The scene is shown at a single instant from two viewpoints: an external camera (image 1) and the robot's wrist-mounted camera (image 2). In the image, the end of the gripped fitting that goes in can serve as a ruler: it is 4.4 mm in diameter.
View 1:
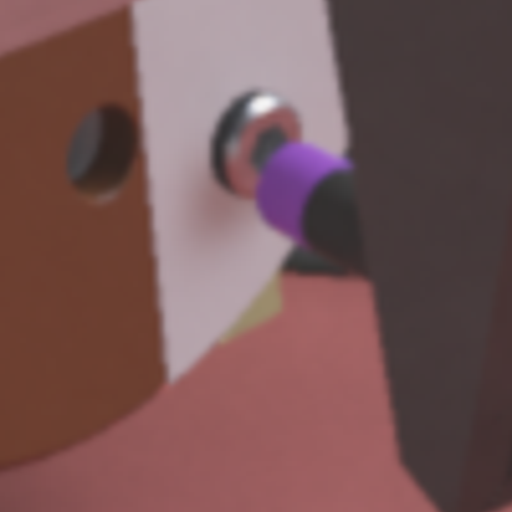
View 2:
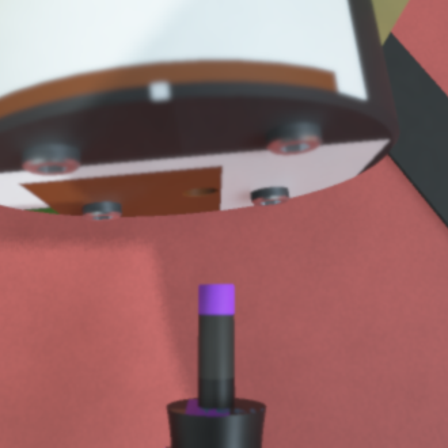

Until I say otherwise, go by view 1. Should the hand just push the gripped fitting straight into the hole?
No. Swing the gripped fitting's rear end 5.4° up in the image and 2.5° away from the camera, pivoting on its leading end. Move the gripped fitting 1.8 mm down in the image. Then guide it straight in.
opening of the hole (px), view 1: (104, 152)
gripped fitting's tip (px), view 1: (289, 185)
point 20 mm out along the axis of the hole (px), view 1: (397, 268)
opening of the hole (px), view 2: (200, 192)
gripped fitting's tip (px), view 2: (216, 284)
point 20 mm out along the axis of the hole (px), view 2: (214, 354)
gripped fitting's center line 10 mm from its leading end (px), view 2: (216, 372)
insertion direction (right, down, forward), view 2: [-0.09, -0.93, 0.35]
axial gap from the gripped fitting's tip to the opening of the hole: 12.0 mm
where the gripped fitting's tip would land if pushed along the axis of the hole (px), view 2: (207, 189)
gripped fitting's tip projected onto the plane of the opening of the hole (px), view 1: (115, 117)
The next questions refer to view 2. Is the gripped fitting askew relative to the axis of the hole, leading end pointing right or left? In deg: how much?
5.1° right
